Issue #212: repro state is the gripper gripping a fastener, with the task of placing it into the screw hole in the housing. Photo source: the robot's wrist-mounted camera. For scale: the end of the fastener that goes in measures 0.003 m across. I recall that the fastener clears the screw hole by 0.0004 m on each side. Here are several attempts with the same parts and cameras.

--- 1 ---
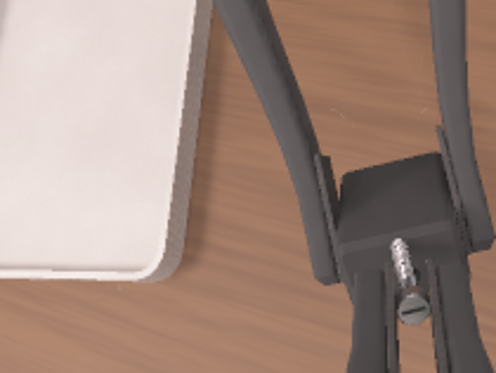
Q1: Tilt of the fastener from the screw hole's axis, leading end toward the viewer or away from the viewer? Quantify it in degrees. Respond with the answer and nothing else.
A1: 4° away
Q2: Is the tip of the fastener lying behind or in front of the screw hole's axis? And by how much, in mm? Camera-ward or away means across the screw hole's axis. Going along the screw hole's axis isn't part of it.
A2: 7 mm in front
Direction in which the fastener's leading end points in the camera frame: [-0.08, -0.25, 0.96]

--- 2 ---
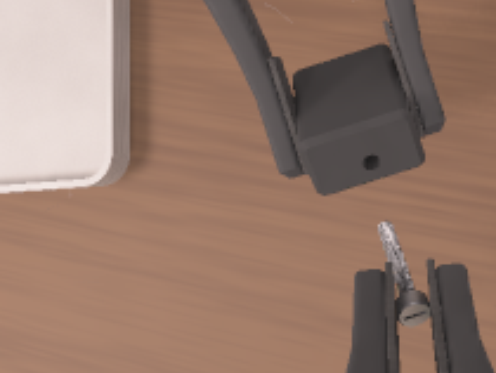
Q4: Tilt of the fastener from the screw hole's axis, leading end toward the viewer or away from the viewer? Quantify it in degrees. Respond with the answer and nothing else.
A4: 2° toward
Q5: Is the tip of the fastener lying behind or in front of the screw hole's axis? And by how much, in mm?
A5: 1 mm behind
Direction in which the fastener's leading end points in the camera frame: [-0.21, -0.49, 0.85]

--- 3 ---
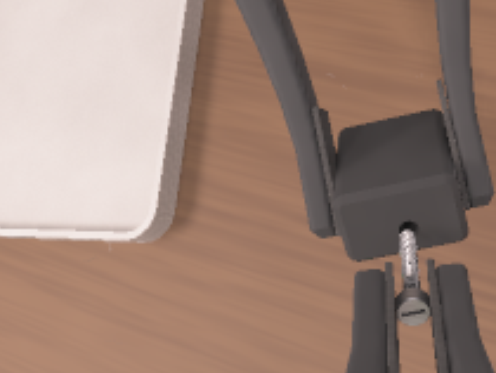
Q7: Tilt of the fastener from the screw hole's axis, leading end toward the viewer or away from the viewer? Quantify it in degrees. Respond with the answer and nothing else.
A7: 0°
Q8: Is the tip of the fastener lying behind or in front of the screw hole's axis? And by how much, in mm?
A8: 0 mm
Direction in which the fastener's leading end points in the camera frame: [0.00, -0.36, 0.93]

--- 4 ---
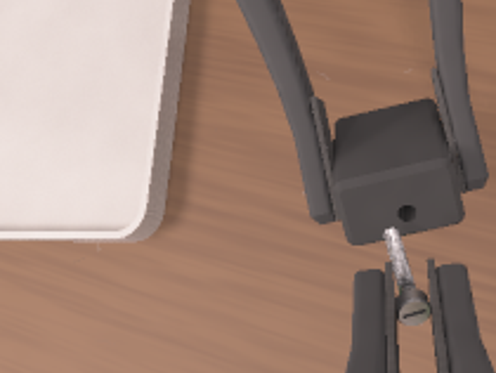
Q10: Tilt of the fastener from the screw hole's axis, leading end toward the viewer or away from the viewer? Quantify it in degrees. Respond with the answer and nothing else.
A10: 4° toward
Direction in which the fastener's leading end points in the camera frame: [-0.15, -0.39, 0.91]

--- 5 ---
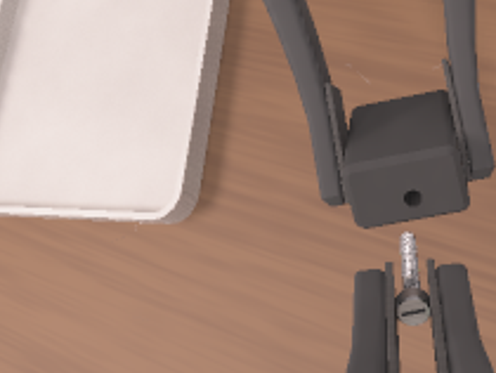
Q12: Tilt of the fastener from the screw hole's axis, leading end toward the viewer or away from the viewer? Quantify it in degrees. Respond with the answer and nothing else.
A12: 1° away
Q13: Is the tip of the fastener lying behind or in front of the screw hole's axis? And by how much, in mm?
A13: 1 mm behind
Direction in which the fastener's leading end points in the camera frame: [0.00, -0.34, 0.94]

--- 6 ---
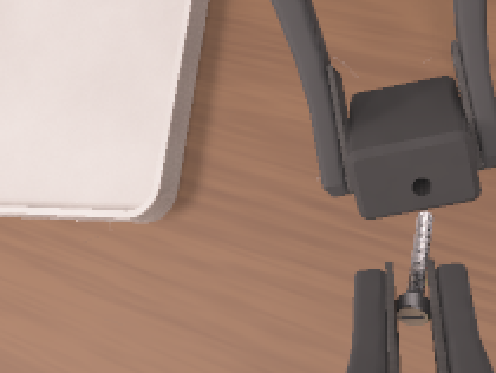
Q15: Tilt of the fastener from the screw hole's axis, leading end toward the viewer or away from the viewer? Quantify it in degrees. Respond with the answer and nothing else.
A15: 17° toward
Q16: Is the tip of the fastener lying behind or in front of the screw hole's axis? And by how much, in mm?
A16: 3 mm behind
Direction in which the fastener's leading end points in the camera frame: [0.16, -0.61, 0.78]

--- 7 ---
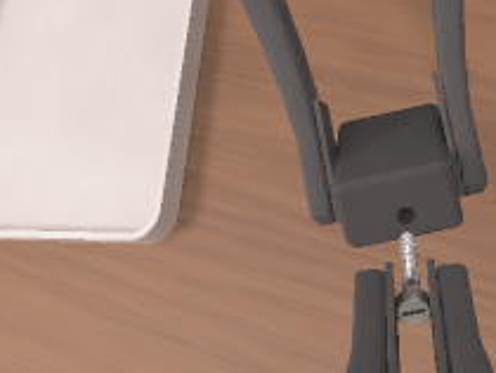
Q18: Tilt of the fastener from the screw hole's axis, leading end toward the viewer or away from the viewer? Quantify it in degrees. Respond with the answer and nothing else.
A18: 0°
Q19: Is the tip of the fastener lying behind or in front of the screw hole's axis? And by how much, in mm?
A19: 0 mm
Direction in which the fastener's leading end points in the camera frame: [0.00, -0.34, 0.94]

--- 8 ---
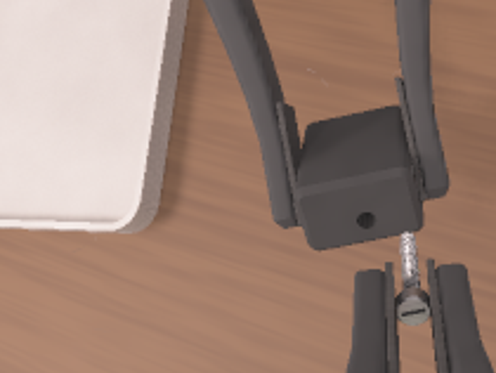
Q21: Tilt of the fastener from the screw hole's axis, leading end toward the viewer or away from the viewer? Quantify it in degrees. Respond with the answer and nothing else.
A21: 2° away
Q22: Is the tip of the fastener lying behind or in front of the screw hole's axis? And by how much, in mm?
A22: 1 mm in front
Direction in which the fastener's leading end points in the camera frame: [0.00, -0.34, 0.94]
